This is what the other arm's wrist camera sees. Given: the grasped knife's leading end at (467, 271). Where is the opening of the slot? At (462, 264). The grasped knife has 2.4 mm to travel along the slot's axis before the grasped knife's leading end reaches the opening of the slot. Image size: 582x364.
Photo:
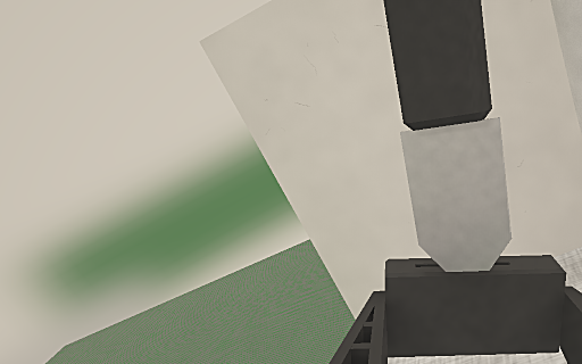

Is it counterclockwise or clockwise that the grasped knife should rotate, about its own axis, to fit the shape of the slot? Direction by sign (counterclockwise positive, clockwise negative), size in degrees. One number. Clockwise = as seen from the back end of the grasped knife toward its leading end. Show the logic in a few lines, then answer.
Across its leading end, its midline runs from (446, 271) to (489, 270)
Matched to the slot, that would run from (445, 274) to (490, 267)
So it's rolled about 24° clockwise
Answer: 24
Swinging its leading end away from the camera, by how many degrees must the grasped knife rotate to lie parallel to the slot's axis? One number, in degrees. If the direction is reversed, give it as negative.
0
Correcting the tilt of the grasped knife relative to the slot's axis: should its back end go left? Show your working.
Leading end at (467, 271)
50 mm back along its center line: (440, 65)
If it were straight, that would be at (472, 62)
The difference has a component of 31.7 px left
At about 4.33 px/mm, that's 31.7 / 4.33 = 7.3 mm
Its back end leans asin(7.3 / 50) = 8° that way, so its leading end points right
Answer: no
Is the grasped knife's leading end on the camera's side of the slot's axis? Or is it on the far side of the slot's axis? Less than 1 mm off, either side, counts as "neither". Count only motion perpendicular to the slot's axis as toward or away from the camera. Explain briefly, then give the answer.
Leading end at (467, 271), slot at (462, 264)
Gap along the axis ≈ 2.4 mm
Pushed straight in, it lands at (467, 279)
Its miss has a component of 15.2 px towards the camera
Scale that way ≈ 1.09 px/mm
Offset = 15.2 / 1.09 = 13.9 mm
Answer: camera's side
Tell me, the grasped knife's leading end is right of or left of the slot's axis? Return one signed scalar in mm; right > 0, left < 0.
1.5
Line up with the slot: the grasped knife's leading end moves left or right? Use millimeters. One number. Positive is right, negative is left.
-1.5
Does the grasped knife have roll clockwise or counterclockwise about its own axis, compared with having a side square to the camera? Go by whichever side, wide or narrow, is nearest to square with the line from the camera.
clockwise
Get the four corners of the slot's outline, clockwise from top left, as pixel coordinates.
(415, 264), (508, 261), (509, 264), (416, 266)
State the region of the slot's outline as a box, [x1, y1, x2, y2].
[415, 261, 509, 266]
